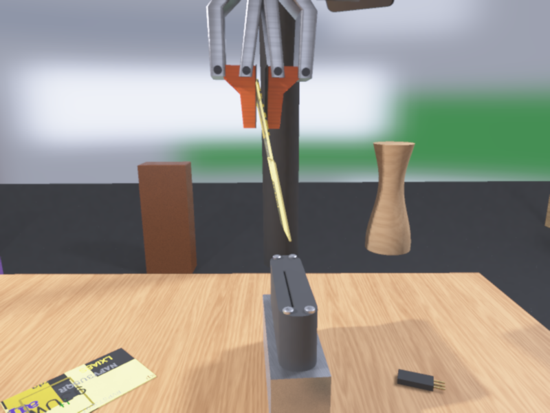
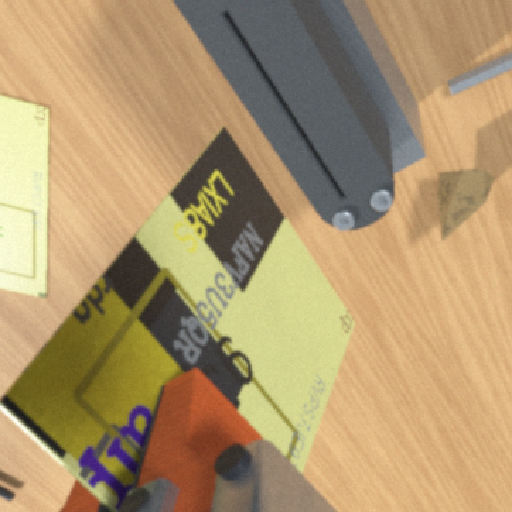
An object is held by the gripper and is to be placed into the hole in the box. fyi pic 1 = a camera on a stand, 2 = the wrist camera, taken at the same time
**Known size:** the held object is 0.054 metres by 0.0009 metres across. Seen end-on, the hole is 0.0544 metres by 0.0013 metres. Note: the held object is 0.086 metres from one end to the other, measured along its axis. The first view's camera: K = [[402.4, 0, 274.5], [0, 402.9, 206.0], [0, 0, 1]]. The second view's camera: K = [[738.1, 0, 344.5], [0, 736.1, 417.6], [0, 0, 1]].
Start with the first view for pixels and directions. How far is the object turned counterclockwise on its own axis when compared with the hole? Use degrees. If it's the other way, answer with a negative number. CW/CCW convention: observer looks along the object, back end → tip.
1
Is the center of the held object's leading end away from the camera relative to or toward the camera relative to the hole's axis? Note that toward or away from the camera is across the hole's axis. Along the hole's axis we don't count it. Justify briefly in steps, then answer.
The first view: tip at (285, 231), hole at (288, 287)
The second view: tip at (294, 232), hole at (289, 113)
Let g be the gap along the axis, d the offset away from the first view's camera, and s the offset to the right in the first view
s ≈ -1.6 mm
In the first view it looks 32.8 mm out along the axis: 0.91 g + 0.42 d = 32.8
In the second view it looks 24.4 mm out along the axis: 0.37 g - 0.74 d - 0.56 s = 24.4
Solving: g = 41.2 mm, d = -11.2 mm
Answer: toward
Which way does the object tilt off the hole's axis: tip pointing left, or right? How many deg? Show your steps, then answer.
Tip at (285, 231)
50 mm back along its center line: (268, 149)
If it were straight, that would be at (285, 147)
The difference has a component of 16.9 px left
At about 1.73 px/mm, that's 16.9 / 1.73 = 9.8 mm
Its back end leans asin(9.8 / 50) = 11° that way, so its tip points right
Answer: right, 11°
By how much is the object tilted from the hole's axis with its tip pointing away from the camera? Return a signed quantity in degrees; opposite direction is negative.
-5
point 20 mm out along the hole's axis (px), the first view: (288, 258)
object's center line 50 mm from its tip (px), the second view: (219, 374)
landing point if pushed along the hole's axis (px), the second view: (302, 153)
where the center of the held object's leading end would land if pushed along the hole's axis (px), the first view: (285, 294)
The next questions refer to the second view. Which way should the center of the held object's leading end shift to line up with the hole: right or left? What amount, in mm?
left, 4.9 mm
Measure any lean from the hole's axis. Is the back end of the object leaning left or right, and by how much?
Left, 12°
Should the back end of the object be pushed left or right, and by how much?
Right, 12°
